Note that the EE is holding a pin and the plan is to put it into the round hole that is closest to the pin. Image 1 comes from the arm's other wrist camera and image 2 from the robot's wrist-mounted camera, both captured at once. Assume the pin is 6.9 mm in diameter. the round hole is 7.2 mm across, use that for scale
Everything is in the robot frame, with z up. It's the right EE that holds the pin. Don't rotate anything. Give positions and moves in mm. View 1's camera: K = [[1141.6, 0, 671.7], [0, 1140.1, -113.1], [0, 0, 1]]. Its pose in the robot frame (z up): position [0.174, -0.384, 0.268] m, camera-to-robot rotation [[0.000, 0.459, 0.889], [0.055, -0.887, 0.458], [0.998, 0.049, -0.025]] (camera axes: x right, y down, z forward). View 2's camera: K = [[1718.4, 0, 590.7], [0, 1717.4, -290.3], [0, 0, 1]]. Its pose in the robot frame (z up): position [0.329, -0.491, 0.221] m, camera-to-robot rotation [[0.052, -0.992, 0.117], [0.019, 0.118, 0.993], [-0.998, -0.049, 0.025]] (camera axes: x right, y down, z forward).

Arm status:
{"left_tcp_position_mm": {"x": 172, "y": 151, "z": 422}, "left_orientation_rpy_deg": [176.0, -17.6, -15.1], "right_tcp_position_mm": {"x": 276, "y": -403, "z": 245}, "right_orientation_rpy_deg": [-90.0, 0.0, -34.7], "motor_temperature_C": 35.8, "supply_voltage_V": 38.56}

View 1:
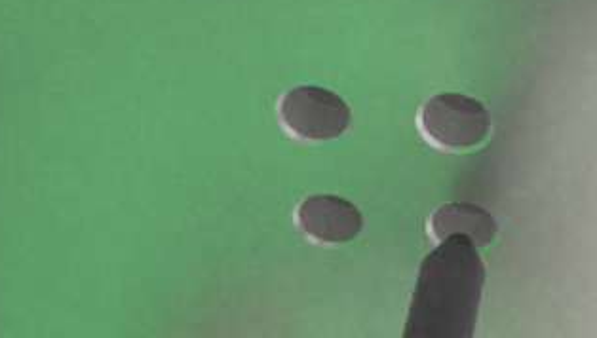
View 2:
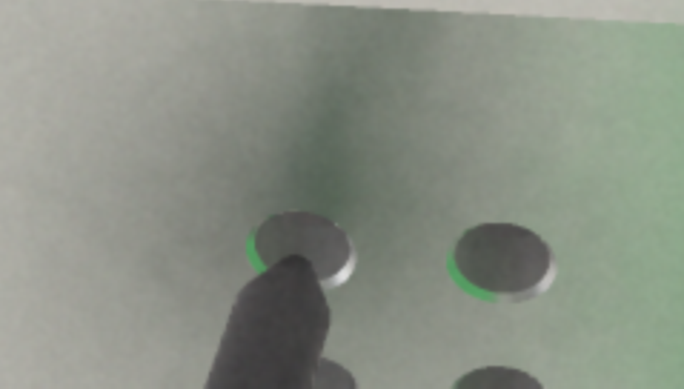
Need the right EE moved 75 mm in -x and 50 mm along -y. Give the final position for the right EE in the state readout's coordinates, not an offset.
{"x": 201, "y": -453, "z": 245}
